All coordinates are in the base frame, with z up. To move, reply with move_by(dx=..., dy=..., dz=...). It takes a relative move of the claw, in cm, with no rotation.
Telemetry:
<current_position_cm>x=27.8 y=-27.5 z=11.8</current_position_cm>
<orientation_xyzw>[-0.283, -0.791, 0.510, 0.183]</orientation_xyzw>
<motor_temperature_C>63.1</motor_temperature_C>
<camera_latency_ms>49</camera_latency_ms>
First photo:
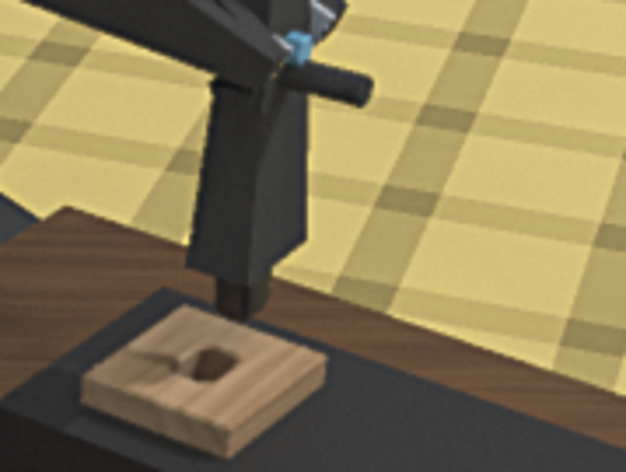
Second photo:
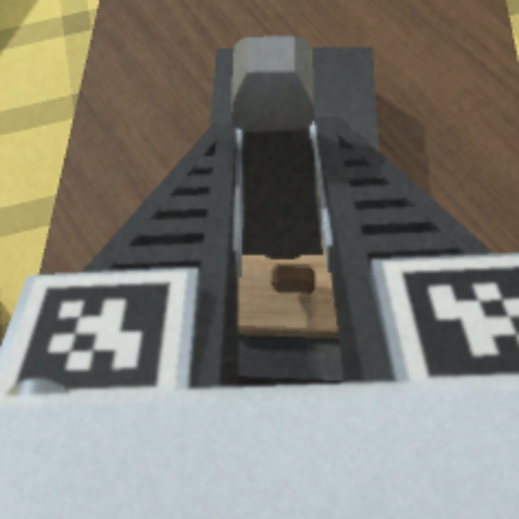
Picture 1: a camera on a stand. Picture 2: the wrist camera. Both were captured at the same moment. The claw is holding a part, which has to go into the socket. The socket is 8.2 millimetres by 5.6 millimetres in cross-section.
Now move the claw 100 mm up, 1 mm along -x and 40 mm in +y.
move_by(dx=-0.1, dy=4.0, dz=10.0)
